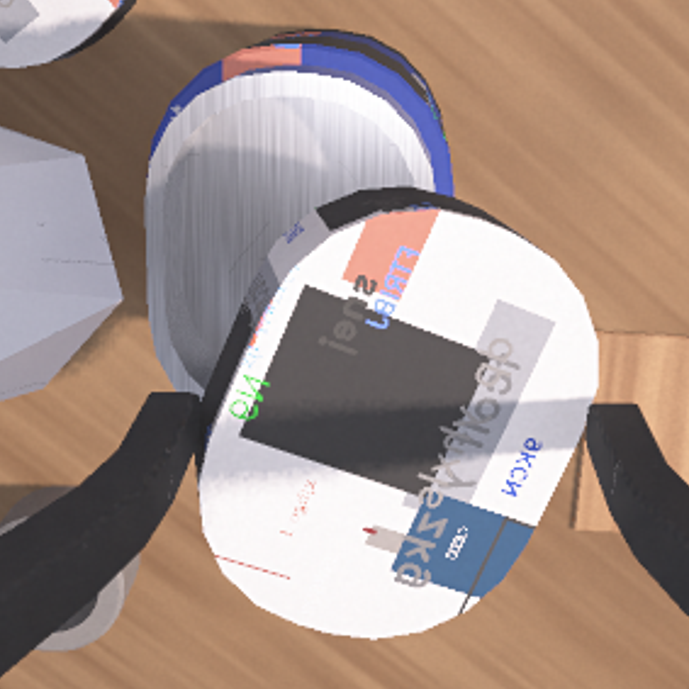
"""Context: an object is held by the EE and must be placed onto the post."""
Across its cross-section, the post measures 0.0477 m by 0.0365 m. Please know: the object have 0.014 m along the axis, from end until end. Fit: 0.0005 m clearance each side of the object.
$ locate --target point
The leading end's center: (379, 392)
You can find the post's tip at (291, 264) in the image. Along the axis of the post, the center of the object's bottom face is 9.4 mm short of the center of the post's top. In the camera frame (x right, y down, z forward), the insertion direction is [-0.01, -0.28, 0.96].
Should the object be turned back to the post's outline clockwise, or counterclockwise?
counterclockwise
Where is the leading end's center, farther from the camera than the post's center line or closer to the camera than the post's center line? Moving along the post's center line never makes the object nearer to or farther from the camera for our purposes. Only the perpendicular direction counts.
Farther
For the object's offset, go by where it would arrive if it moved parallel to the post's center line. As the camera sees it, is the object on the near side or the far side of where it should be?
the far side
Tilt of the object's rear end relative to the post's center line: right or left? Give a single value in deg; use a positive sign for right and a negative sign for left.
12
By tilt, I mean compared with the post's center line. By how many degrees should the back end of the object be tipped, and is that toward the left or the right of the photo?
12°, toward the left.
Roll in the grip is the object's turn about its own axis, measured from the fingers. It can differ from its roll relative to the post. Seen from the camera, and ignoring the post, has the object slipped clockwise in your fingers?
Yes
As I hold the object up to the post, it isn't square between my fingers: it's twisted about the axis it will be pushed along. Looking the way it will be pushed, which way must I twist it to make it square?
Counterclockwise
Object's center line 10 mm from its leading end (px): (395, 422)
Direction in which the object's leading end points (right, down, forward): [-0.22, -0.30, 0.93]
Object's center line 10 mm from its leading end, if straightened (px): (377, 420)
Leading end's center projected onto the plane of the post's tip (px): (380, 369)
